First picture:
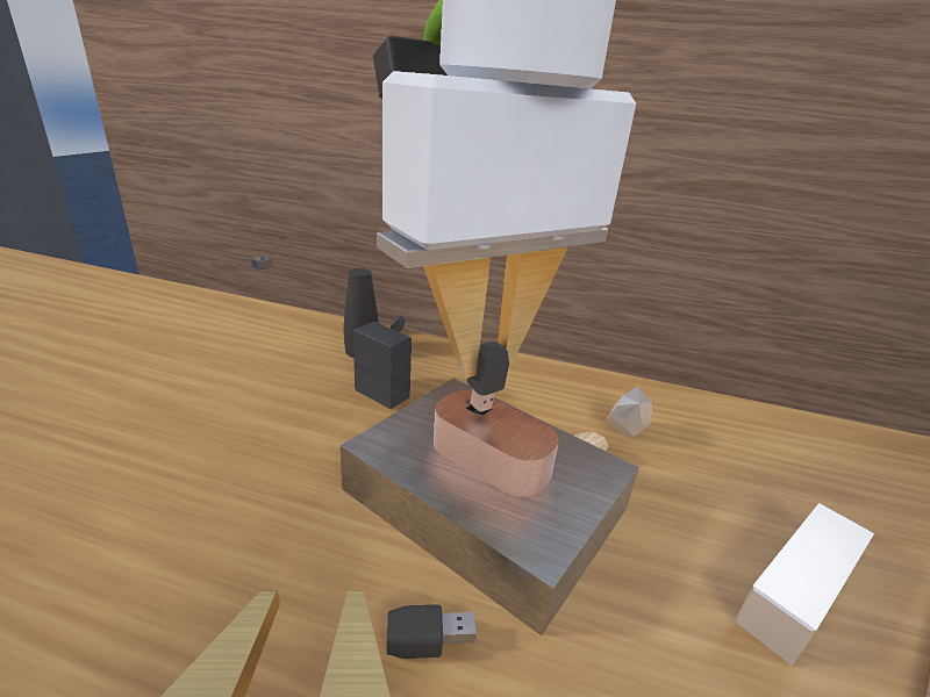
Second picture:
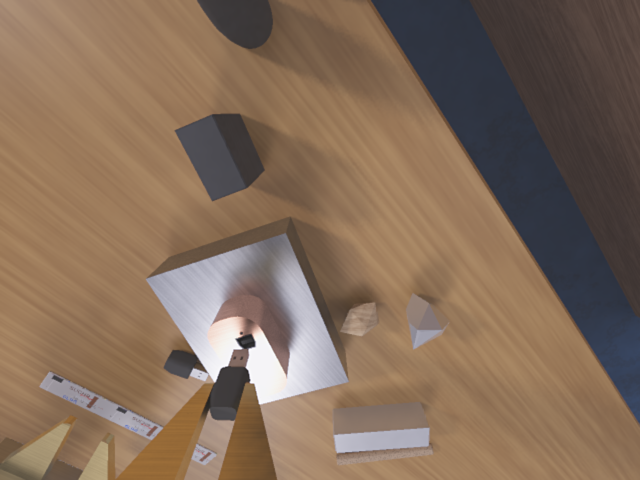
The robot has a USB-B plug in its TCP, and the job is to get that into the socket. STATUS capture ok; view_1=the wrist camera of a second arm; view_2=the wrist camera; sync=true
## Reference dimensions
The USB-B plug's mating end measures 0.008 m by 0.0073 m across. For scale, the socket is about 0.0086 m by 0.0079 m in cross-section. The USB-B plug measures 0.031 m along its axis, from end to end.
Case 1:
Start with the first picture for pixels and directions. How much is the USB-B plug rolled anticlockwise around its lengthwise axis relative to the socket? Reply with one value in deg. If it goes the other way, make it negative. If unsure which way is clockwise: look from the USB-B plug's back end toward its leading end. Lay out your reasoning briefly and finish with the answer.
Across its leading end, its midline runs from (474, 408) to (489, 403)
Matched to the socket, that would run from (476, 409) to (487, 401)
So it's rolled about 19° clockwise
Final answer: -19
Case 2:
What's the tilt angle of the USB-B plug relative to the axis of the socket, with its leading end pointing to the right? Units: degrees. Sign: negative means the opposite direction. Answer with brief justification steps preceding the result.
Leading end at (481, 405)
30 mm back along its center line: (491, 351)
If it were straight, that would be at (488, 347)
The difference has a component of 3.8 px to the right
At about 2.39 px/mm, that's 3.8 / 2.39 = 1.6 mm
Its back end leans asin(1.6 / 30) = 3° that way, so its leading end points to the left
Final answer: -3
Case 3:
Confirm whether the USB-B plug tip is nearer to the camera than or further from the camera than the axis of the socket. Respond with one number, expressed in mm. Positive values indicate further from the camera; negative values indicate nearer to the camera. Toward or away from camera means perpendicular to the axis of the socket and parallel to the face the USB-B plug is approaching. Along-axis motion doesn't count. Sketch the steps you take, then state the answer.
The first picture: leading end at (481, 405), socket at (479, 408)
The second picture: leading end at (242, 353), socket at (246, 342)
Let g be the gap along the axis, d the offset away from the first picture's camera, and s the offset to the right in the first picture
s ≈ 0.8 mm
In the first picture it looks 1.2 mm out along the axis: 0.82 g + 0.57 d = 1.2
In the second picture it looks 5.7 mm out along the axis: 0.7 g - 0.68 d + 0.24 s = 5.7
Solving: g = 4.1 mm, d = -3.8 mm
Final answer: -3.8
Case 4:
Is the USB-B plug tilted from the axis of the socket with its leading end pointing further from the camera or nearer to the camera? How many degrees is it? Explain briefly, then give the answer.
Leading end at (481, 405)
30 mm back along its center line: (491, 351)
If it were straight, that would be at (488, 347)
The difference has a component of 3.7 px nearer to the camera
At about 1.12 px/mm, that's 3.7 / 1.12 = 3.3 mm
Its back end leans asin(3.3 / 30) = 6° that way, so its leading end points further from the camera
Final answer: 6° further
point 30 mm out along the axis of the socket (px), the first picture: (486, 351)
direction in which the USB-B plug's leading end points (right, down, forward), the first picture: [-0.12, 0.81, 0.57]
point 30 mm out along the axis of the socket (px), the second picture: (230, 392)
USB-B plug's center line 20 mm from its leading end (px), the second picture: (231, 389)
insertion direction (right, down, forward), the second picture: [0.00, -0.40, 0.92]
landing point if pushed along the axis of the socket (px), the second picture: (244, 347)
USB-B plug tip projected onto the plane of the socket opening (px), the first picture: (481, 413)
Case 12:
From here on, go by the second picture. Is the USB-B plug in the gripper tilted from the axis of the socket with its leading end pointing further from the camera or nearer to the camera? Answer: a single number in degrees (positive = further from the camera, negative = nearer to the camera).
-7
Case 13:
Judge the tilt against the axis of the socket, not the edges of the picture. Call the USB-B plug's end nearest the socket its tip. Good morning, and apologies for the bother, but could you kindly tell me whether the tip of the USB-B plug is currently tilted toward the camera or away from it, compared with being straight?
Toward
